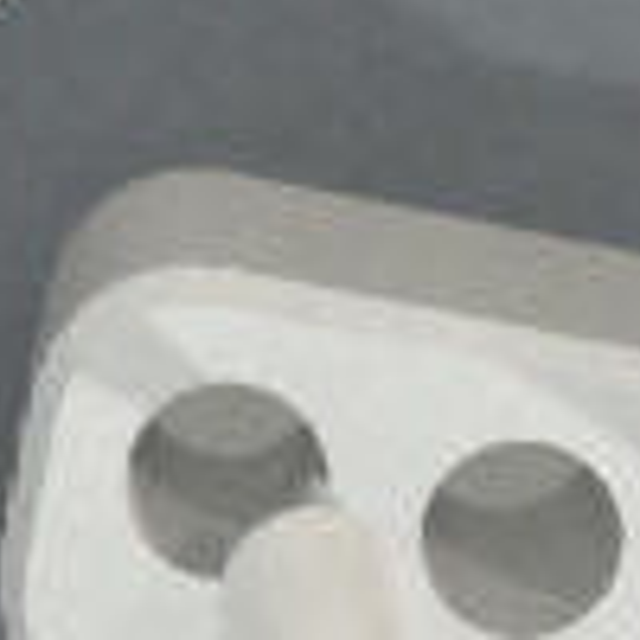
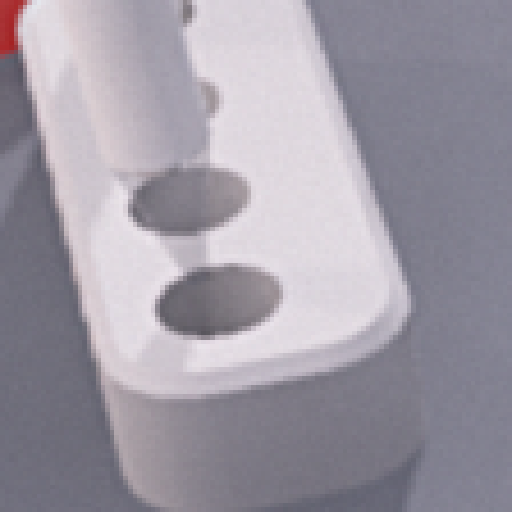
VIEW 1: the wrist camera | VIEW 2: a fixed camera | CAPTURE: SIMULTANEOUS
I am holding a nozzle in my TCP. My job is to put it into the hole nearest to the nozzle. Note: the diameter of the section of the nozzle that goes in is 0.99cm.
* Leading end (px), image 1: (291, 472)
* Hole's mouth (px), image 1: (226, 481)
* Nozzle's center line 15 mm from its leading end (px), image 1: (311, 589)
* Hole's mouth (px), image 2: (218, 300)
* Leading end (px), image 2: (197, 281)
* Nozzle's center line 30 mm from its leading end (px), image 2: (123, 23)
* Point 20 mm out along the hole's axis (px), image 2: (187, 132)
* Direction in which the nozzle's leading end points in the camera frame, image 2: [0.16, 0.80, 0.58]
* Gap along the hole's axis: 0.2 mm
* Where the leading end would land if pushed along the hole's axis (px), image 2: (197, 283)
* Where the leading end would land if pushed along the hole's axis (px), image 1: (291, 470)
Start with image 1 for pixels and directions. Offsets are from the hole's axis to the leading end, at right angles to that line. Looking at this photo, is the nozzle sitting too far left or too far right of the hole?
It's sitting too far right.
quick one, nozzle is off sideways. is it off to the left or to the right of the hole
to the right
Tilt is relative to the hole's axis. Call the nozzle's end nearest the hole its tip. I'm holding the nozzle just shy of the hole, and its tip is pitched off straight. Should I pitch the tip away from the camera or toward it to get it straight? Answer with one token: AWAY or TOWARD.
TOWARD
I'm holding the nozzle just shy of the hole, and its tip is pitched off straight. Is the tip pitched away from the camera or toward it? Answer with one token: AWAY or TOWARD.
AWAY
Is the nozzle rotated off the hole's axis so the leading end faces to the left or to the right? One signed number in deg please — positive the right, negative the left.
-4
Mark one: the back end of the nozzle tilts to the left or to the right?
right
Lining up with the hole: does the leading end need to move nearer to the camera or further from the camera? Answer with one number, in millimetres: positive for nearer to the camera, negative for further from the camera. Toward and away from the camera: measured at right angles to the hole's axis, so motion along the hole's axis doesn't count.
-0.7
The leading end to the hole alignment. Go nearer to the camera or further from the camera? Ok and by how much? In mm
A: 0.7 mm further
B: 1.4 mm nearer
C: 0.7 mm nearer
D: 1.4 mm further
A
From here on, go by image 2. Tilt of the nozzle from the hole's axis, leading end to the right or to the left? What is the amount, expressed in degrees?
Right, 4°
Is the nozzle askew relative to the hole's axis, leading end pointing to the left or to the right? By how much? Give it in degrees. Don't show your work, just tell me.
Right, 4°
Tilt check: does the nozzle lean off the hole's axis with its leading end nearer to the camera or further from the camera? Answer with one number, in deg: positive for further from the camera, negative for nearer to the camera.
-2
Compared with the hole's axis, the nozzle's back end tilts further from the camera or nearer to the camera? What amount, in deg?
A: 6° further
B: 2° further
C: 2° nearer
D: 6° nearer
B
